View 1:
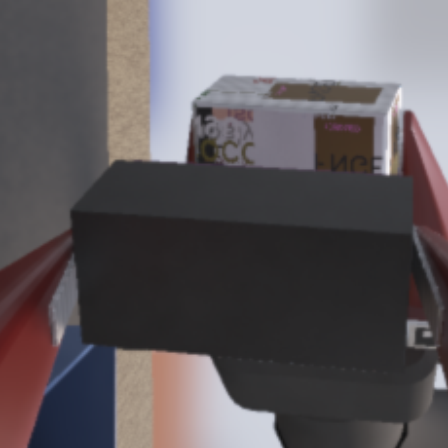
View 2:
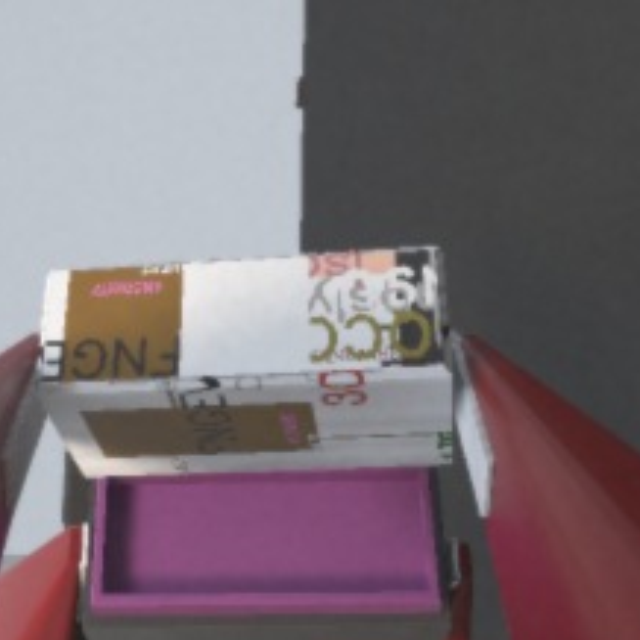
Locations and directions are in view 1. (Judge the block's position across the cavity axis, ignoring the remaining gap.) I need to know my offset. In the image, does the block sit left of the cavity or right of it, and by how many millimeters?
Left of it, 1.4 mm

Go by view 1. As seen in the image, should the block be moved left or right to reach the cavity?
Right

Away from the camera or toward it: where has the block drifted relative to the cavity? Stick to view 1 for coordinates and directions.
Toward it

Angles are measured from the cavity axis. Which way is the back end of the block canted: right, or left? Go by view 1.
It's canted right.

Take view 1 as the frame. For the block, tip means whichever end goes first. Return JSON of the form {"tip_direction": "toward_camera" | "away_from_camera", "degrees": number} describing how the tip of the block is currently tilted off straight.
{"tip_direction": "away_from_camera", "degrees": 2}

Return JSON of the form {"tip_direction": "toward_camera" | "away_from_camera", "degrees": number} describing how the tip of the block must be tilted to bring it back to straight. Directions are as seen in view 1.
{"tip_direction": "toward_camera", "degrees": 2}
